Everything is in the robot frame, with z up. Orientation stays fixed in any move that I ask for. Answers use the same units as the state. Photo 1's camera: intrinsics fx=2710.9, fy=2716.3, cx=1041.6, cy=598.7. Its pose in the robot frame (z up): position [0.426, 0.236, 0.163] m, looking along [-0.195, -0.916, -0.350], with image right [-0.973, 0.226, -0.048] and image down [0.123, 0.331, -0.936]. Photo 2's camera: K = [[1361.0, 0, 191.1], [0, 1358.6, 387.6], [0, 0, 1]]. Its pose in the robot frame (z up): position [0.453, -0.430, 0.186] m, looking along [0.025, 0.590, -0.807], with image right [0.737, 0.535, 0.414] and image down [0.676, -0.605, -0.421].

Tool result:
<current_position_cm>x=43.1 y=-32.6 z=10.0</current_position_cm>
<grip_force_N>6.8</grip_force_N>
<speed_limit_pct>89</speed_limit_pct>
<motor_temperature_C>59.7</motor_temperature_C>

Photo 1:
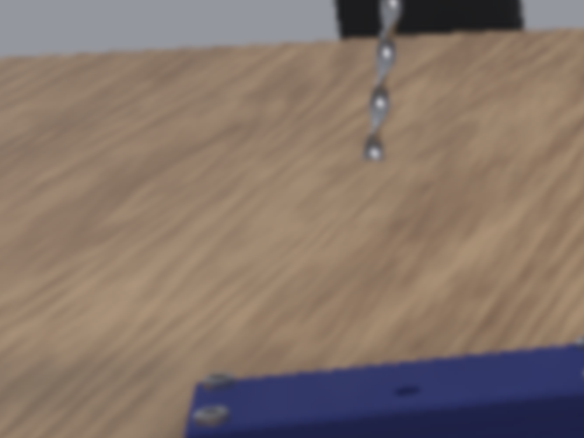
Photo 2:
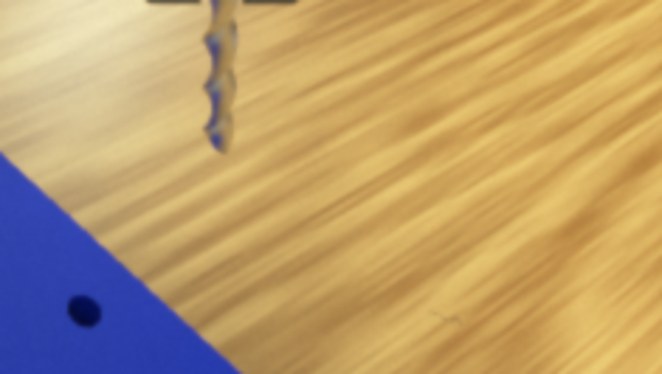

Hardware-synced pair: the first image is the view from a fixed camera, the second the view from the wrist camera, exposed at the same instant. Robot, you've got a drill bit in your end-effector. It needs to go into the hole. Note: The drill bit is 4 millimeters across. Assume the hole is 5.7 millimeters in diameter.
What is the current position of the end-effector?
x=43.1 y=-32.6 z=10.0

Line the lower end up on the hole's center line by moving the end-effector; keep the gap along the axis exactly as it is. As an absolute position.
x=43.0 y=-32.6 z=10.0
